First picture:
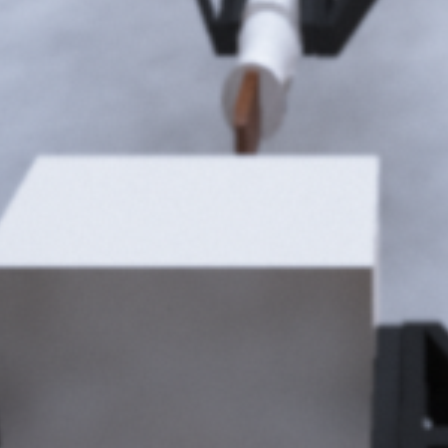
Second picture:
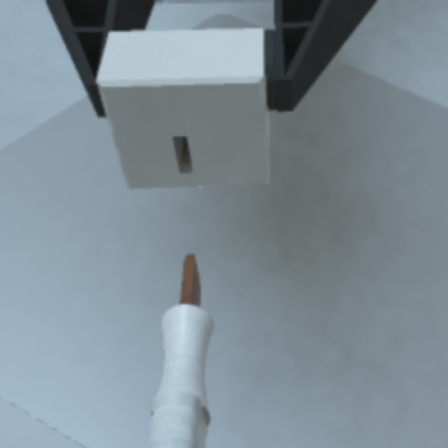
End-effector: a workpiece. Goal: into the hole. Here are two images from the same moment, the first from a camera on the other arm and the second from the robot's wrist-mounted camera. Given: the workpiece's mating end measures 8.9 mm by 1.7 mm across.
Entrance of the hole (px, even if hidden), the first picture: (240, 321)
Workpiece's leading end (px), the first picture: (240, 150)
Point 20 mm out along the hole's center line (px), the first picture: (266, 201)
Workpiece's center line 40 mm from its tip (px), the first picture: (277, 12)
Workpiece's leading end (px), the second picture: (193, 267)
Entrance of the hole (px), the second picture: (183, 155)
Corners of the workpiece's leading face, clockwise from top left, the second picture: (186, 254), (194, 254), (199, 279), (192, 279)
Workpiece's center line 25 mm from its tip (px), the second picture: (182, 402)
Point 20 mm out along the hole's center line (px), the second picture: (174, 231)
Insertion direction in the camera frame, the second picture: [-0.07, -0.73, 0.68]
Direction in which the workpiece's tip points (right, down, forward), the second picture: [-0.07, -0.73, 0.68]
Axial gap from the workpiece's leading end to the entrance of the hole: 29.2 mm
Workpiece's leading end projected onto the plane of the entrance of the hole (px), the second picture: (202, 150)
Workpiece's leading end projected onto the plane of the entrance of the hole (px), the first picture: (197, 312)

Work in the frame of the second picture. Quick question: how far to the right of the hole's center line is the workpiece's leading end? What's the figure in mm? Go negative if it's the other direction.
3.7
